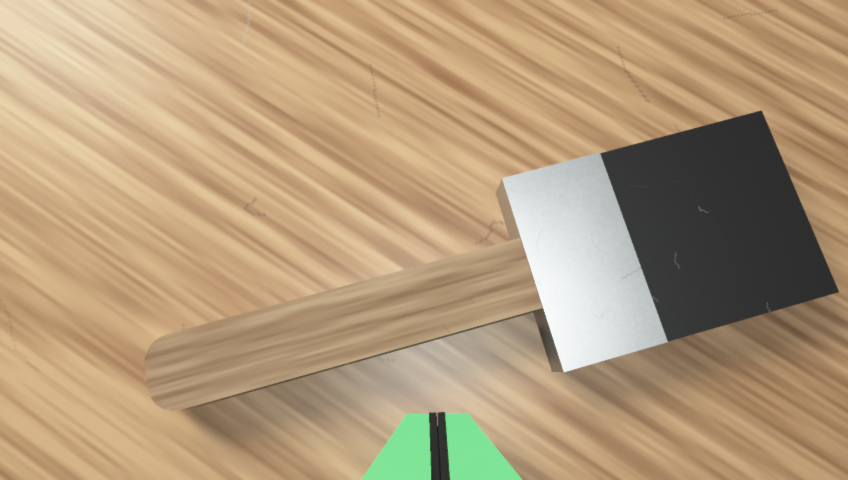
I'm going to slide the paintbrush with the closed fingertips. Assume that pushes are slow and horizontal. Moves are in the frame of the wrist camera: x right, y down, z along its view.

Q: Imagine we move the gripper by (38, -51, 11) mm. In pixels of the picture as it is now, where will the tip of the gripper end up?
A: (583, 214)

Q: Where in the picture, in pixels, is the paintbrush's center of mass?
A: (545, 271)

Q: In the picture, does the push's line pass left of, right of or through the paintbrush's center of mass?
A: Through it

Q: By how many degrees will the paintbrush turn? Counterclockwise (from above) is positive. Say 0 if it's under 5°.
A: 0

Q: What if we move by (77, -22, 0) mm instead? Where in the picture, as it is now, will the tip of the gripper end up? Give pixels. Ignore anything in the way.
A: (761, 333)
